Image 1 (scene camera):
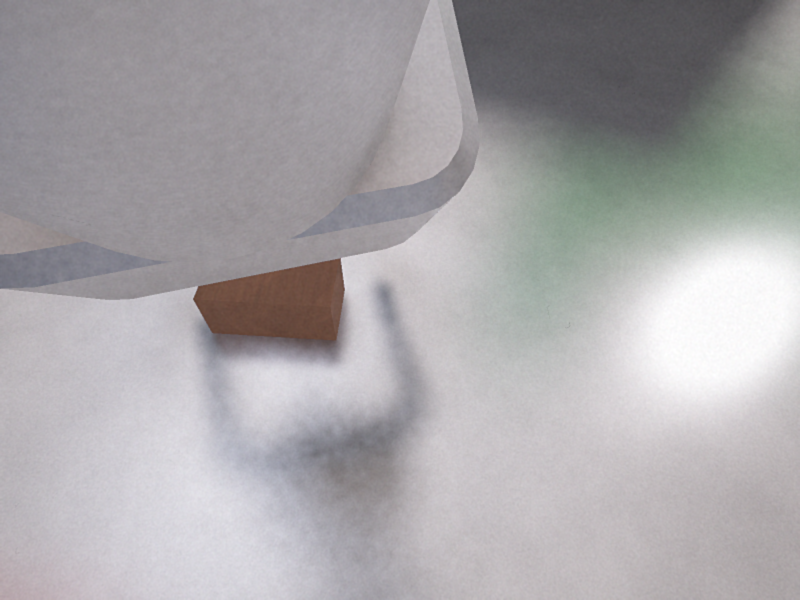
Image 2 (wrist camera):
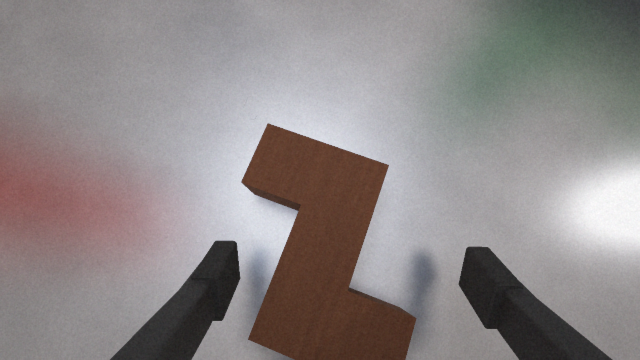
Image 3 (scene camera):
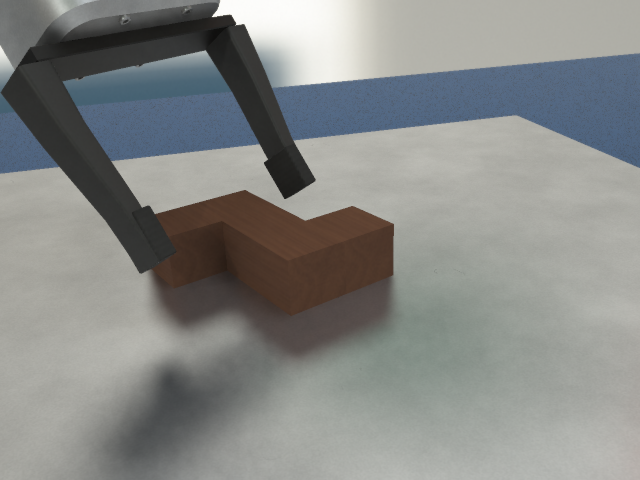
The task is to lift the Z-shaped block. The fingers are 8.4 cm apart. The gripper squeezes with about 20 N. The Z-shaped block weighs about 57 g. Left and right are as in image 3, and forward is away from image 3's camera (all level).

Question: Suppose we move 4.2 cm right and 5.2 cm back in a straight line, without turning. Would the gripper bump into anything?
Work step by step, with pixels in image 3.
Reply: Path of the gripper's tip: (237, 222) to (336, 274)
Height above the table: 2.7 cm to 2.7 cm
After 3.1 cm, a finger hits the Z-shaped block at (332, 212).
Answer: Yes.
